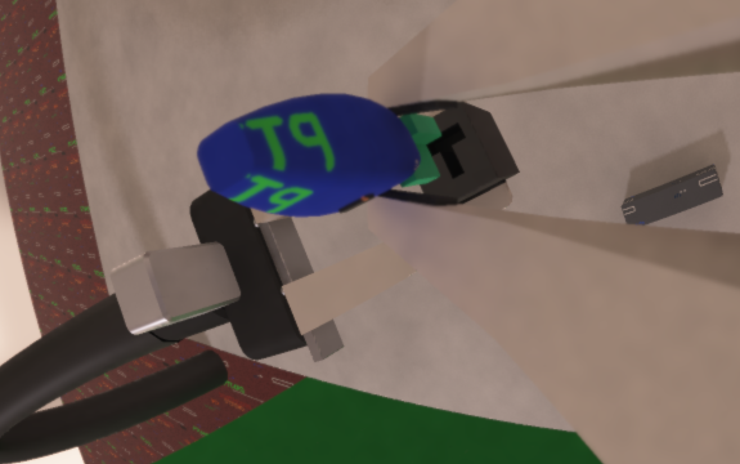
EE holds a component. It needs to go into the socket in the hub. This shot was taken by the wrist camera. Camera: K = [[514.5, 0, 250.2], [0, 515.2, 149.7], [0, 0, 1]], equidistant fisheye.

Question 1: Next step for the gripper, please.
It's lined up and straight, so push it straight in.

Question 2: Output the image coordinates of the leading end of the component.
(422, 154)

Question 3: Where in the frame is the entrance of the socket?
(448, 154)

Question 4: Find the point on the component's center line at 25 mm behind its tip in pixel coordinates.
(388, 155)

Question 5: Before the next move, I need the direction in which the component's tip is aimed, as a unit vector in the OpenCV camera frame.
[0.61, 0.00, 0.79]

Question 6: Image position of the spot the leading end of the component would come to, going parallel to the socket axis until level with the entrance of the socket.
(448, 154)
